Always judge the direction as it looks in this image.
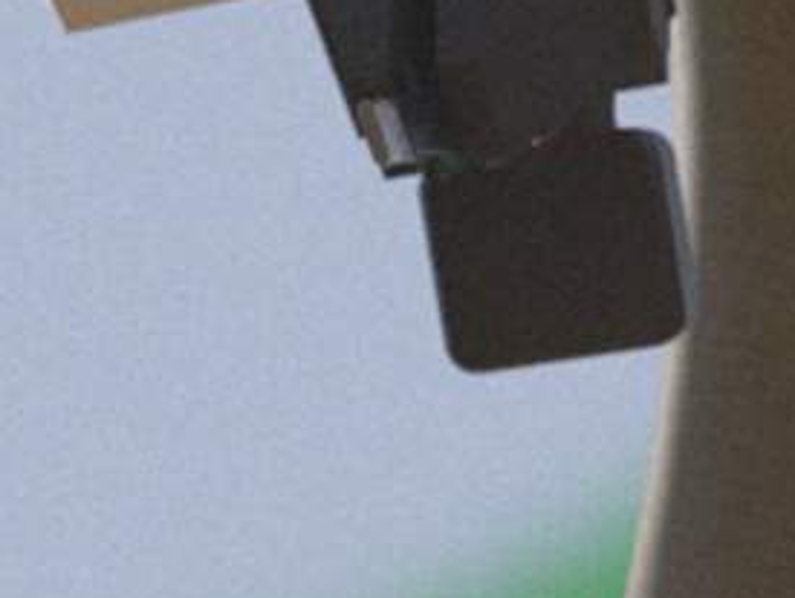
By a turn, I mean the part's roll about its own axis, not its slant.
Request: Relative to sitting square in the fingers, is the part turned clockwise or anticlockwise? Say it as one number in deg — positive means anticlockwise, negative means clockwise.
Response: 10
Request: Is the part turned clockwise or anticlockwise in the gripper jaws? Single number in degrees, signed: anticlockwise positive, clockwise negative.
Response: 10
